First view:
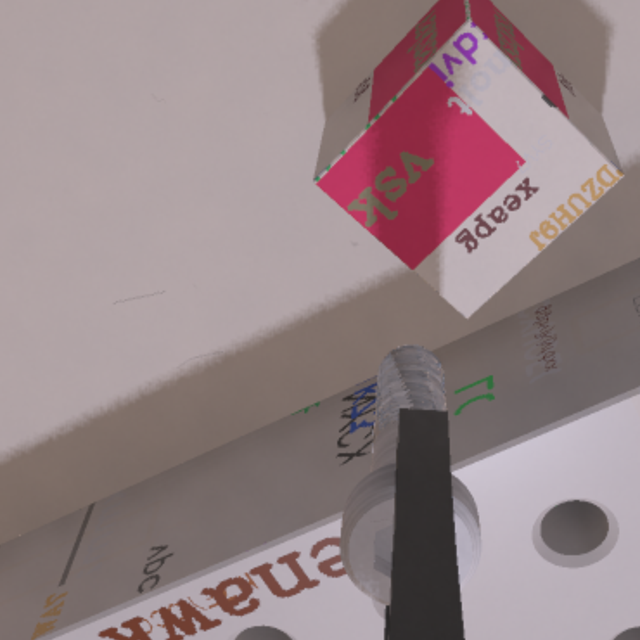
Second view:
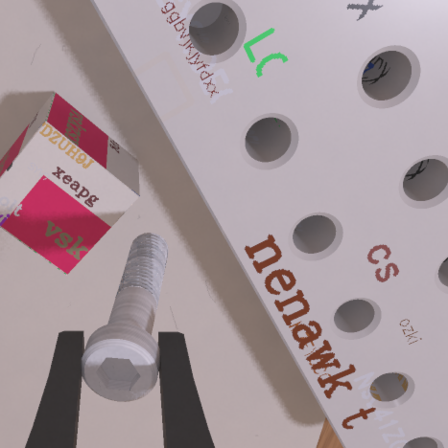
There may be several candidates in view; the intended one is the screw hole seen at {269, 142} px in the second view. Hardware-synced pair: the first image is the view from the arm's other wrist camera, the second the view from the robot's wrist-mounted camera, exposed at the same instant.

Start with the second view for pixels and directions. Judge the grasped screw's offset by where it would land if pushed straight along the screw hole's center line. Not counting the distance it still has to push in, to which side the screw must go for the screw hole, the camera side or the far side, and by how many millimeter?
To the camera side, 19 mm.
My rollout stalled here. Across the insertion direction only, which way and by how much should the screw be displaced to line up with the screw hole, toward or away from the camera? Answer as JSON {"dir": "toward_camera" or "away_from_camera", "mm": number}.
{"dir": "toward_camera", "mm": 19}
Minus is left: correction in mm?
34 mm
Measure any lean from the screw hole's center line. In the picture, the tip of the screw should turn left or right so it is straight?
left
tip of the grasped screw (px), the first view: [410, 375]
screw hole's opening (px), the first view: [575, 533]
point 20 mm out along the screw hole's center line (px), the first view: [588, 614]
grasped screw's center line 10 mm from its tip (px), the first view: [410, 400]
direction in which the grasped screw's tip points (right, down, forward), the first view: [0.02, -0.42, 0.91]
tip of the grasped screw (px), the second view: [150, 249]
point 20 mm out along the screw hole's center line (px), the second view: [284, 173]
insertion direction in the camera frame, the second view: [0.03, -0.55, 0.83]
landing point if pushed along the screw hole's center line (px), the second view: [149, 247]
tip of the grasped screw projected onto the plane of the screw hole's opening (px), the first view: [410, 372]
